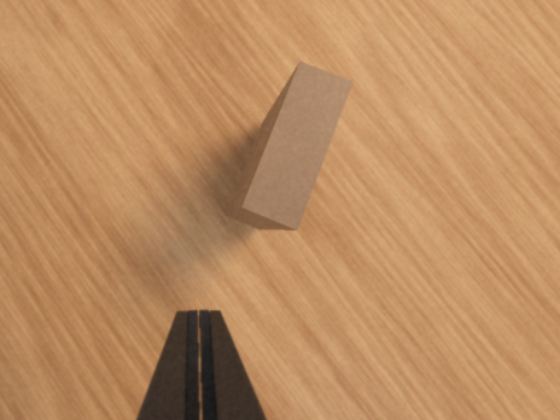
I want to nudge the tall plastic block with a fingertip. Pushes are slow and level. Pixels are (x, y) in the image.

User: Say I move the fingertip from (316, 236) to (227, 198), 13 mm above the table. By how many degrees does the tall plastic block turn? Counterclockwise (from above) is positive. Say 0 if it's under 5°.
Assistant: -44
